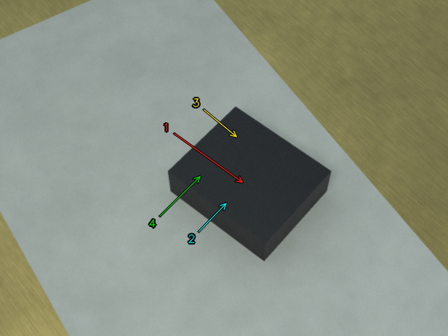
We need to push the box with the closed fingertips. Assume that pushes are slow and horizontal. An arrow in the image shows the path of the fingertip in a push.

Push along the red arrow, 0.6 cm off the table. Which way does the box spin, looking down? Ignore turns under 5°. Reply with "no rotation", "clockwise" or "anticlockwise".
no rotation
